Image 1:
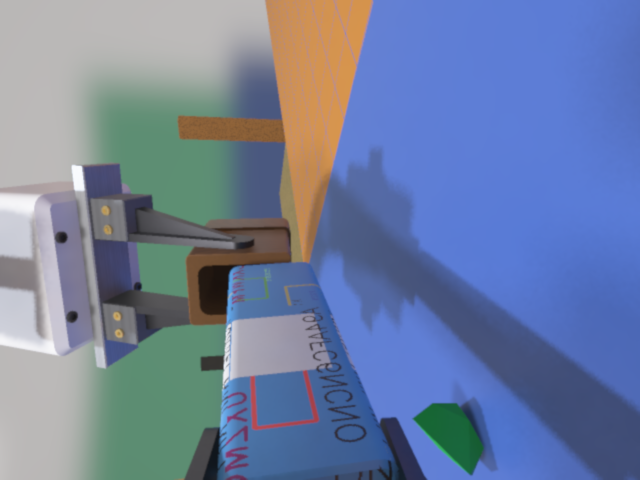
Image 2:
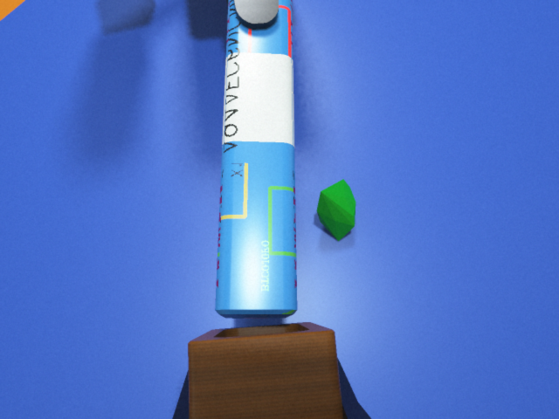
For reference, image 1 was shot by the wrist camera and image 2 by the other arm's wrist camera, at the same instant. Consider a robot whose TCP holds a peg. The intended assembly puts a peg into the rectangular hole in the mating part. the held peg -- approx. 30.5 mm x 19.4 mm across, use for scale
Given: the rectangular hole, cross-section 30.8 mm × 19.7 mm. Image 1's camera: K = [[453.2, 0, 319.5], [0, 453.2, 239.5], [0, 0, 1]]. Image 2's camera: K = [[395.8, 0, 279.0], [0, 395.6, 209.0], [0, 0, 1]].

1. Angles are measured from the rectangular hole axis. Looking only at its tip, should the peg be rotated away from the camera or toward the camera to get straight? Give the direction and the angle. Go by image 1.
Away from the camera, 4°
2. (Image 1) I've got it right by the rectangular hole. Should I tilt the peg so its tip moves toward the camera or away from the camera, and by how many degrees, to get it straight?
Tip away from the camera, 4°
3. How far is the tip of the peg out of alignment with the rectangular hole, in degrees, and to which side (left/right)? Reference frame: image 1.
4 degrees, left
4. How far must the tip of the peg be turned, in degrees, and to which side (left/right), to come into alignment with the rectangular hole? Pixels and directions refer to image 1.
4 degrees, right
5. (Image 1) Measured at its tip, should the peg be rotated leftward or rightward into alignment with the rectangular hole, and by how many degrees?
Rightward, 4°
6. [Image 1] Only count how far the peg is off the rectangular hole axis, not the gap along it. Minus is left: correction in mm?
-11.8 mm
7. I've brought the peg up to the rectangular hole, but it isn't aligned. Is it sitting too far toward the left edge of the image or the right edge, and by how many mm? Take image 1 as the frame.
The right edge, 11.8 mm
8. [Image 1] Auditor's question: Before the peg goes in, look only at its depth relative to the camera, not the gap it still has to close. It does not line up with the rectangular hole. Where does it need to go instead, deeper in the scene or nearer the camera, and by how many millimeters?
Deeper in the scene, 2.9 mm
